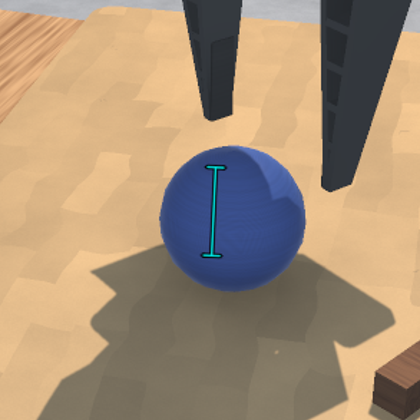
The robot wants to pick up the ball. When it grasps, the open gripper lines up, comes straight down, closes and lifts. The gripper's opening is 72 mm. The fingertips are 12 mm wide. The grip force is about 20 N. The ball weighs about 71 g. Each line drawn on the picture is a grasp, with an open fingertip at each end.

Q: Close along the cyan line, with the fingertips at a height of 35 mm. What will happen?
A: It's held firmly, and lifts cleanly.
